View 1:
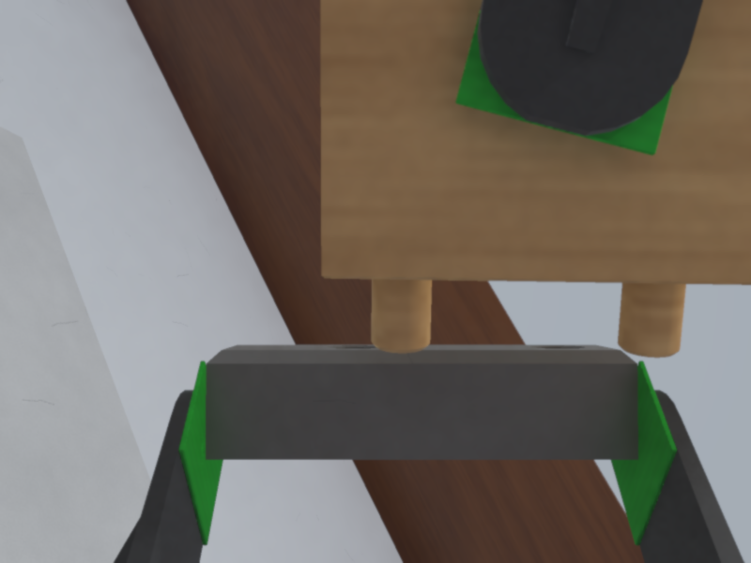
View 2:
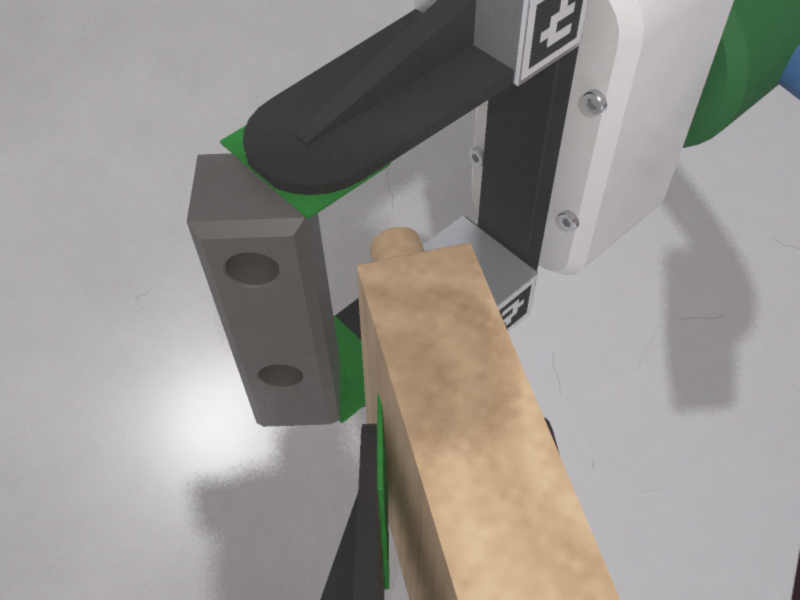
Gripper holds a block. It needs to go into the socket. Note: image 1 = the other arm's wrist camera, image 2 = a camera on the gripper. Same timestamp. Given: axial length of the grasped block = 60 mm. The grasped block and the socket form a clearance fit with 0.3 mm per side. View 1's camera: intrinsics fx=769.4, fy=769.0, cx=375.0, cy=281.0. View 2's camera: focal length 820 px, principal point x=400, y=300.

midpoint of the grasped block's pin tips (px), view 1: x=523, y=348
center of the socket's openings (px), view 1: x=455, y=346
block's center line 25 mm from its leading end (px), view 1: x=534, y=155
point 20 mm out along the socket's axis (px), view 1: x=455, y=221
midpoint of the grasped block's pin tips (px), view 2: x=394, y=307
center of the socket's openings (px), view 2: x=267, y=328
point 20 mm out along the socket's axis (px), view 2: x=259, y=434
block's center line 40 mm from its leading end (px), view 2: x=468, y=535
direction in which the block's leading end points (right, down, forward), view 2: [-0.26, -0.77, 0.58]
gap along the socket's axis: 1.2 mm
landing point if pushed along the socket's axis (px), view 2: x=393, y=301
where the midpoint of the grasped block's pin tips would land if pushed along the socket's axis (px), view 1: x=523, y=356

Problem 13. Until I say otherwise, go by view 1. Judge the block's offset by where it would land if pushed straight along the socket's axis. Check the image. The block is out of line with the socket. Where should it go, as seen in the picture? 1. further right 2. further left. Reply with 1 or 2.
2

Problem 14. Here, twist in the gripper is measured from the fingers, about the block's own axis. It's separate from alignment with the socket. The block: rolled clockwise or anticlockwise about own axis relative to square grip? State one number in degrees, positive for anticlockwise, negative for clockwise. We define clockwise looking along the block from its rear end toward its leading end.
-1

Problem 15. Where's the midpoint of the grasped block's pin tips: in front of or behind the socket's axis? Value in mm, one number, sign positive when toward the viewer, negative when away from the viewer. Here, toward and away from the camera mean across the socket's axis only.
20.7

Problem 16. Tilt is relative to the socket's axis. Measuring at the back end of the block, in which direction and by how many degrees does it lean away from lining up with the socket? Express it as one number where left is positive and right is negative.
-3°

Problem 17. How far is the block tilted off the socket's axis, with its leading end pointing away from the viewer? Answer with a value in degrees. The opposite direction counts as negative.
13

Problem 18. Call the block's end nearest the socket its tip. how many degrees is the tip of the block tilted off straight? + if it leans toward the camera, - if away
-13°

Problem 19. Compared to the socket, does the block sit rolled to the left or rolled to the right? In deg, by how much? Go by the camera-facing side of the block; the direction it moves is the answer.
left, 1°

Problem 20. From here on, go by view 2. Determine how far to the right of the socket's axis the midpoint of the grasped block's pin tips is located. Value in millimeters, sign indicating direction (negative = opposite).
21.0
